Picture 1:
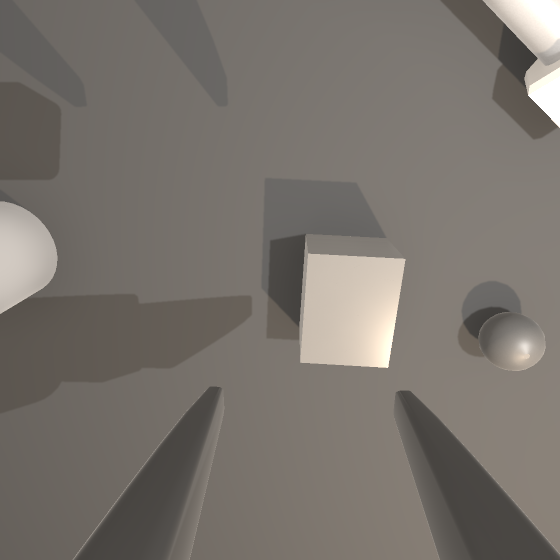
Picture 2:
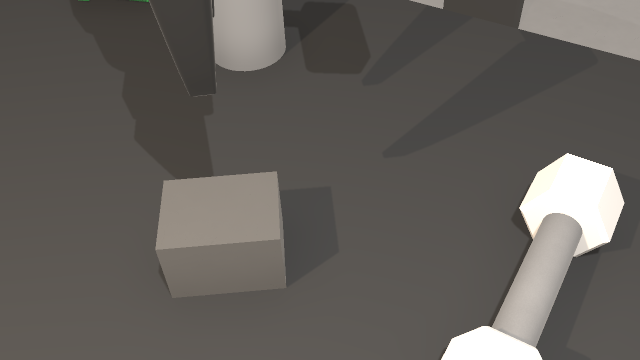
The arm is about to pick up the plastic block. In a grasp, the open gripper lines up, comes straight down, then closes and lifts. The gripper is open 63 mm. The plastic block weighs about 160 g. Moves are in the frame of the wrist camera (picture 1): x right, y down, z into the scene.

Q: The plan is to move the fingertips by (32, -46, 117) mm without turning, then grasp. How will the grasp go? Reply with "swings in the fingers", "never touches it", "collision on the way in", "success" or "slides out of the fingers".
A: success
